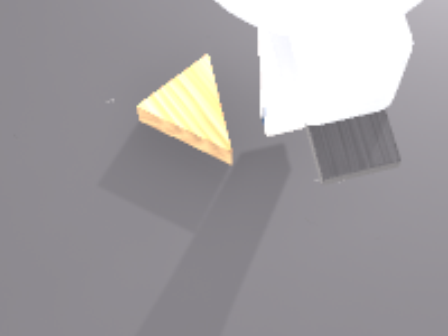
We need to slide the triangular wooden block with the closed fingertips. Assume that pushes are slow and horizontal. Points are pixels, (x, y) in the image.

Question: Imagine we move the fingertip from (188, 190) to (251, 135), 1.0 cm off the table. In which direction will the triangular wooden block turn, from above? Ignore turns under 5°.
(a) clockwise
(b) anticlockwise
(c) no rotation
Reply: b
